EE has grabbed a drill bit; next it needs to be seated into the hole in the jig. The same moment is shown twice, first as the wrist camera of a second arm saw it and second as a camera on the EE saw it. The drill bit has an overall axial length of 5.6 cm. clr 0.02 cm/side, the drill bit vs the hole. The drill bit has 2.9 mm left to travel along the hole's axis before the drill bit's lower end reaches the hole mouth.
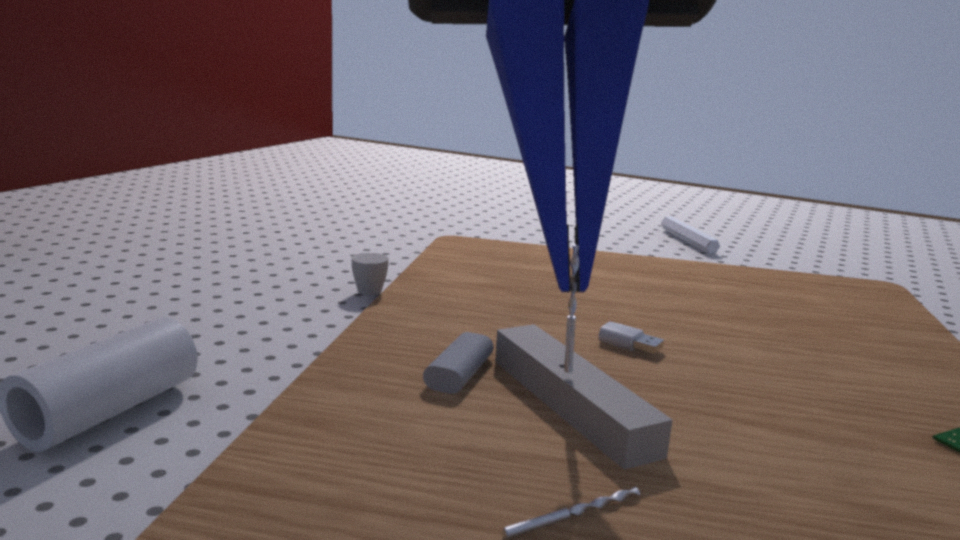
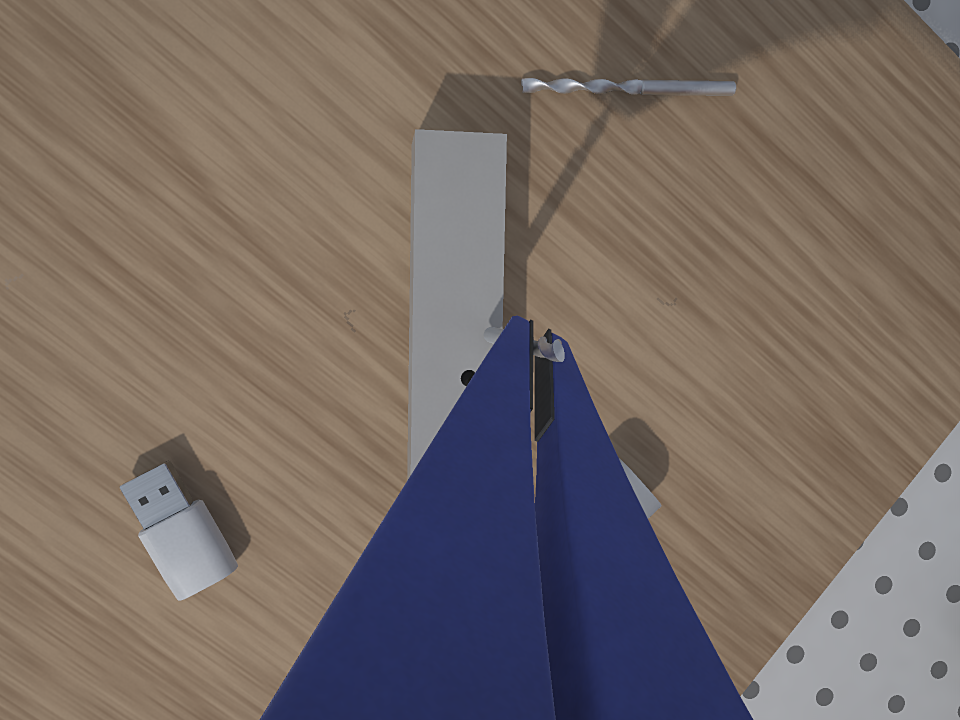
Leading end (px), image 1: (568, 371)
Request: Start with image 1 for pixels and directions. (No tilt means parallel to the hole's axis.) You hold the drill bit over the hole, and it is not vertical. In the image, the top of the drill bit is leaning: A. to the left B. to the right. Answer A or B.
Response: A
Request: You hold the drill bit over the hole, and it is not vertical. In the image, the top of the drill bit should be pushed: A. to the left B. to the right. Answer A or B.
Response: B
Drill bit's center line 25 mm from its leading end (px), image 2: (515, 340)
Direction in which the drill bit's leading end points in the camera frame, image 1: [-0.02, 0.95, 0.32]
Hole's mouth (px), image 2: (469, 378)
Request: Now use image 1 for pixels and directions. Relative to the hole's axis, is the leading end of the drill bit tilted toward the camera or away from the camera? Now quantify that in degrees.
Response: 1 deg away
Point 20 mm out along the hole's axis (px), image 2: (480, 387)
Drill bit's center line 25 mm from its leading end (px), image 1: (571, 317)
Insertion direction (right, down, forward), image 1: [-0.05, 0.95, 0.31]
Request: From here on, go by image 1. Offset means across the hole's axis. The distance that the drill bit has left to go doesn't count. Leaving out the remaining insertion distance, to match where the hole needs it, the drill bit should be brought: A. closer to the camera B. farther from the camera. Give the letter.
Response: B
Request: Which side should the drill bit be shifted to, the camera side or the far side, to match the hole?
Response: The far side, 11.2 mm.
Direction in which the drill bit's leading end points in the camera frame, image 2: [-0.18, -0.08, 0.98]
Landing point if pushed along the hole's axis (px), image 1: (567, 377)
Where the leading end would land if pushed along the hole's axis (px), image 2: (489, 334)
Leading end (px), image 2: (491, 334)
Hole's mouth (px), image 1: (563, 366)
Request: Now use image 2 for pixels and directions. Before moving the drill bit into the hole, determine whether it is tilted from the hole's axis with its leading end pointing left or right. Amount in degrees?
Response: 2 deg left
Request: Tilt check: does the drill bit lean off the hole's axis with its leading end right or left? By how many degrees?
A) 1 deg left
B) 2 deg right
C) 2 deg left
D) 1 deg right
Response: C
